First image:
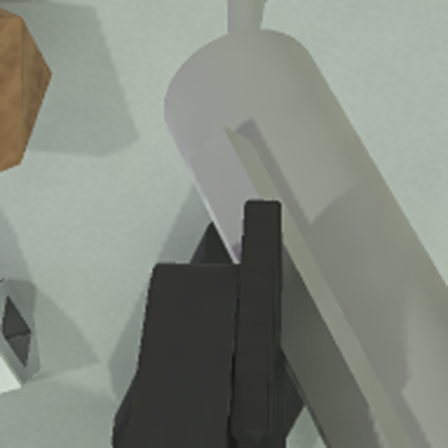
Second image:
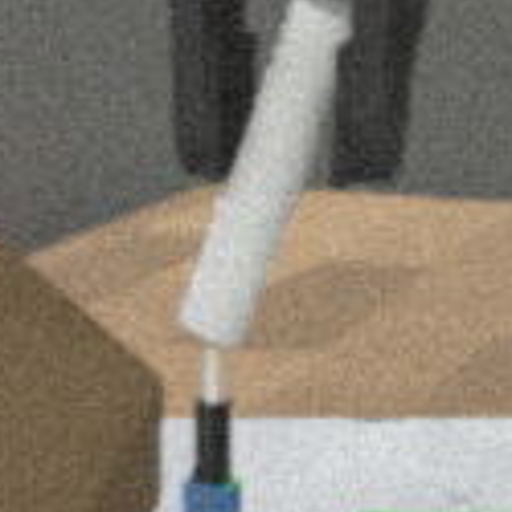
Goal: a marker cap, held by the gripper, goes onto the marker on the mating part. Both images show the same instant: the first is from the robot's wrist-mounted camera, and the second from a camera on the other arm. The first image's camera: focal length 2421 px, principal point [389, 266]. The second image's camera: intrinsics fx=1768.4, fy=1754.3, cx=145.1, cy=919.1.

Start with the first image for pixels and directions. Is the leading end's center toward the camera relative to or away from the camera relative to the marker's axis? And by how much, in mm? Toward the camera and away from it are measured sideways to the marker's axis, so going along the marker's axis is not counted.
Away, 2 mm
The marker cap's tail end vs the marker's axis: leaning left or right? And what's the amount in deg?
Right, 21°
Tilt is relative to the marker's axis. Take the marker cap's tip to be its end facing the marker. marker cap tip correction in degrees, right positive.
21
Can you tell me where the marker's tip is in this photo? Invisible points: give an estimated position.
[242, 44]
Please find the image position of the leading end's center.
[240, 93]
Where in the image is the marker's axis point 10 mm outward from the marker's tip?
[235, 137]
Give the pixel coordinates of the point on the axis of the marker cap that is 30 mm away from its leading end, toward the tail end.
[403, 393]
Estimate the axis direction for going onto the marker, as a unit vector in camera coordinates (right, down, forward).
[0.00, -0.66, 0.75]
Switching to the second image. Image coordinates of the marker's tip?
[214, 346]
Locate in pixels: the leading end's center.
[210, 330]
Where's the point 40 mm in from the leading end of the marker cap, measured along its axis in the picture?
[307, 73]
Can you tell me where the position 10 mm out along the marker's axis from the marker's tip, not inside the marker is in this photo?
[214, 281]
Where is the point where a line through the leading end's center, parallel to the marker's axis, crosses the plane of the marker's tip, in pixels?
[209, 348]
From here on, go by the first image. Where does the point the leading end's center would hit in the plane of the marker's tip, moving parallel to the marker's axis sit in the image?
[242, 67]
